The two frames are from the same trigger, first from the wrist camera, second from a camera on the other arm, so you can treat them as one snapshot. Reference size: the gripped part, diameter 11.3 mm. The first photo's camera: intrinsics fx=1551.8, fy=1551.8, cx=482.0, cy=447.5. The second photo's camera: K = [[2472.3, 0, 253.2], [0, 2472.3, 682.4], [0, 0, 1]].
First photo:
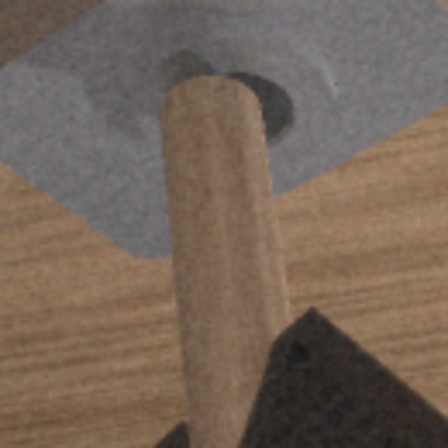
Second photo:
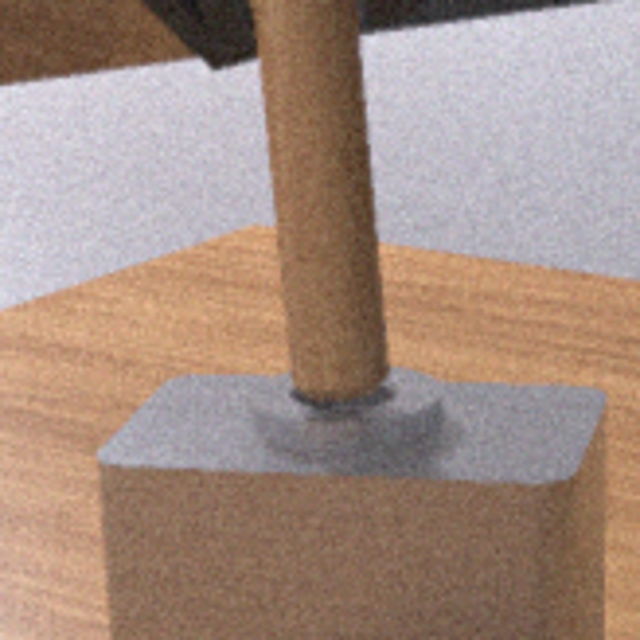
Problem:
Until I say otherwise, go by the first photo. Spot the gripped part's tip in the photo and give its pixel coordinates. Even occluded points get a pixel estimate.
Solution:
(209, 104)
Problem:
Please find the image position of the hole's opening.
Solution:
(238, 114)
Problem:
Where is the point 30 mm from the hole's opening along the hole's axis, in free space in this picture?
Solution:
(242, 320)
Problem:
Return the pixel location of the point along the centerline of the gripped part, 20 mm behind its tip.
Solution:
(225, 237)
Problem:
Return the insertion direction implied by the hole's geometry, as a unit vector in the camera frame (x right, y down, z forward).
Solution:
[-0.10, -0.83, 0.55]
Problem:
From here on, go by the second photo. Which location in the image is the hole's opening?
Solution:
(345, 392)
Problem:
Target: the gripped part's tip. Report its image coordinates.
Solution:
(342, 391)
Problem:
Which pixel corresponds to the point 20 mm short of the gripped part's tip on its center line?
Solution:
(325, 217)
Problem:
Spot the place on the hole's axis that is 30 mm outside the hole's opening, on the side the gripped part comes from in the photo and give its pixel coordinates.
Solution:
(337, 133)
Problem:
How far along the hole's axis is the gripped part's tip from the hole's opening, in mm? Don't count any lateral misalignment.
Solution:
1.5 mm
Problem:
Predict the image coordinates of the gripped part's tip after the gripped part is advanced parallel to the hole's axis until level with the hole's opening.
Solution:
(342, 403)
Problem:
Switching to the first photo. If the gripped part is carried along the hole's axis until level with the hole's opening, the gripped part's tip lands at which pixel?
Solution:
(209, 95)
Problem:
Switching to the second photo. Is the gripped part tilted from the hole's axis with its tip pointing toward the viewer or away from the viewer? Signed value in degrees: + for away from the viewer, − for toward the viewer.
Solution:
-3.0
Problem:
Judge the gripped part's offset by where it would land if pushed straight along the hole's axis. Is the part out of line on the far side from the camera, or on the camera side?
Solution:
On the camera side, 4.3 mm.
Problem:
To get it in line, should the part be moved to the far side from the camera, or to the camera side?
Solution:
To the far side from the camera, 4.3 mm.
